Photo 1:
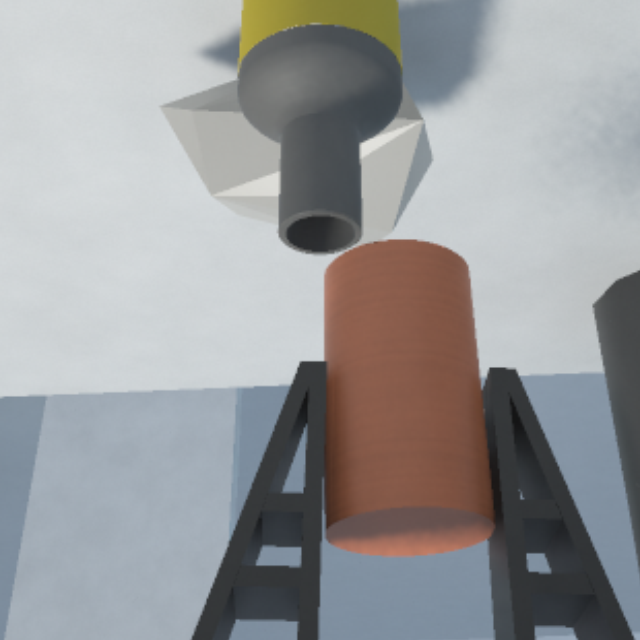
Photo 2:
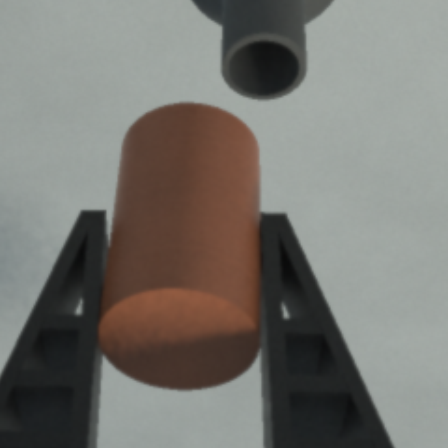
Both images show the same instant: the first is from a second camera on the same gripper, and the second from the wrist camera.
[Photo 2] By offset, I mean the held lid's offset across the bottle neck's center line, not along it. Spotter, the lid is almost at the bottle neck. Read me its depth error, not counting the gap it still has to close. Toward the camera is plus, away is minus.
-6.3 mm
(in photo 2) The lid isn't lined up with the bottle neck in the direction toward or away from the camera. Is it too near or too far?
Too far
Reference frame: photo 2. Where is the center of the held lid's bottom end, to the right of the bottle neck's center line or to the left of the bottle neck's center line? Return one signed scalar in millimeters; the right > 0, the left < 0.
-9.0
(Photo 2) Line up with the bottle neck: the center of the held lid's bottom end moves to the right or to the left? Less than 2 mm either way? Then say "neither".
Right
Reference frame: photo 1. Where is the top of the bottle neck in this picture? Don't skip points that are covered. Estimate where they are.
(320, 234)
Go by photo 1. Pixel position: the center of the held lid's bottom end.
(396, 274)
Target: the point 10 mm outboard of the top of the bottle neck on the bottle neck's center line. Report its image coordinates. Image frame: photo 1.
(320, 304)
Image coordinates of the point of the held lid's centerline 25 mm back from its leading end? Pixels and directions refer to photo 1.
(407, 488)
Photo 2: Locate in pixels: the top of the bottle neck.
(263, 68)
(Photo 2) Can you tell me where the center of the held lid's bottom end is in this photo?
(190, 153)
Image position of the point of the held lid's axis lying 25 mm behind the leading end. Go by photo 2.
(180, 309)
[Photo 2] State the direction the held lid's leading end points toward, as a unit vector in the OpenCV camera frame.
[0.08, -0.68, 0.73]
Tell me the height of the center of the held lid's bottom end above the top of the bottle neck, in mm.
9.5 mm
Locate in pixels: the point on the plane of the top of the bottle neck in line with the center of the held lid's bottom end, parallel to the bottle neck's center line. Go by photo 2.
(193, 104)
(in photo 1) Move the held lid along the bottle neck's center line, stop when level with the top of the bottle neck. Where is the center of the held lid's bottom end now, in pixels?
(393, 208)
